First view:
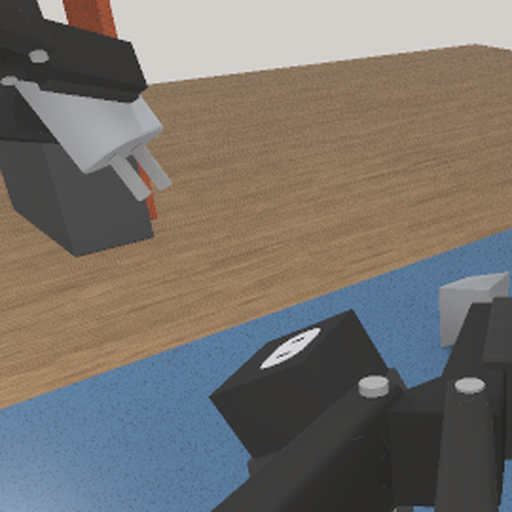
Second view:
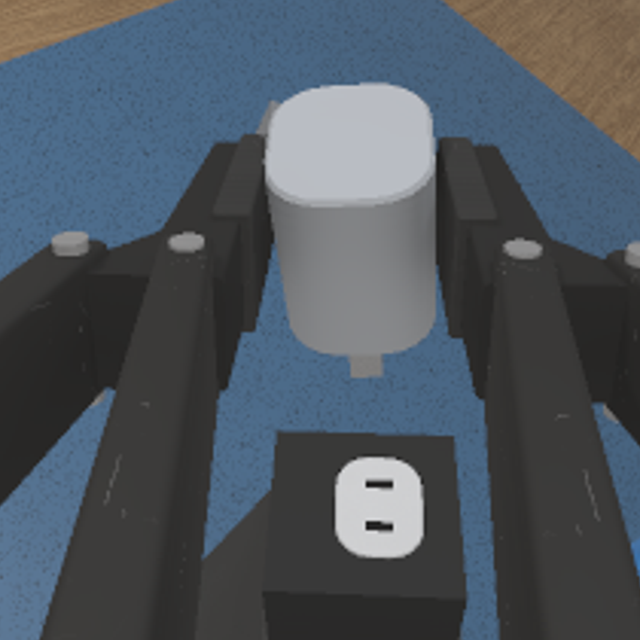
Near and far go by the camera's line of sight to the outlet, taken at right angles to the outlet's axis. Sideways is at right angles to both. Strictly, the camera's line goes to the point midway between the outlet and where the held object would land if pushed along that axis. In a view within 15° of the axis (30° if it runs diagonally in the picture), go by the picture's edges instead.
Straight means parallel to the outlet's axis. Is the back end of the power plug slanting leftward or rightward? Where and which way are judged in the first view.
It slants leftward.
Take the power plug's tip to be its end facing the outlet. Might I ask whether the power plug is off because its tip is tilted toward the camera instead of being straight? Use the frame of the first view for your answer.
Yes
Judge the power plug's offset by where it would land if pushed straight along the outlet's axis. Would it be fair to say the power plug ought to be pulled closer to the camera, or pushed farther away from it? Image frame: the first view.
pushed
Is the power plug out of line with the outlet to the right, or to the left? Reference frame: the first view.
left
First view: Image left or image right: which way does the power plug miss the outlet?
Image left
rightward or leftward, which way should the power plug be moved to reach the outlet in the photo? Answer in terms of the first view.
rightward
